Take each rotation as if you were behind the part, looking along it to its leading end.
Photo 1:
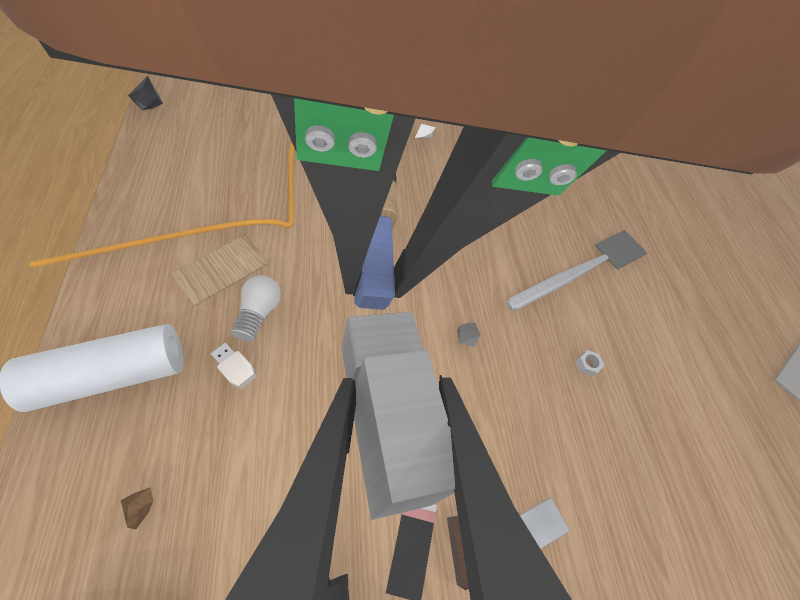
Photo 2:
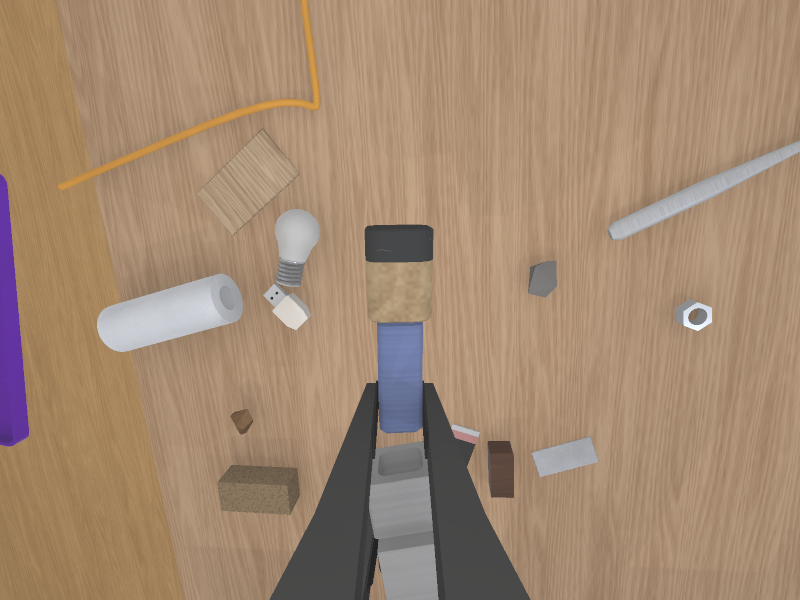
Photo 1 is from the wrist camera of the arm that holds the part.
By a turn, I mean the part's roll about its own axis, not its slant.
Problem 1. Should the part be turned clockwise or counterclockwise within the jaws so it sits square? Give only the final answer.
counterclockwise
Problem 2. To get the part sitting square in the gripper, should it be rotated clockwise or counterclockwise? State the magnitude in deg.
counterclockwise, 12°
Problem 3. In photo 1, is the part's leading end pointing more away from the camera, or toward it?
away
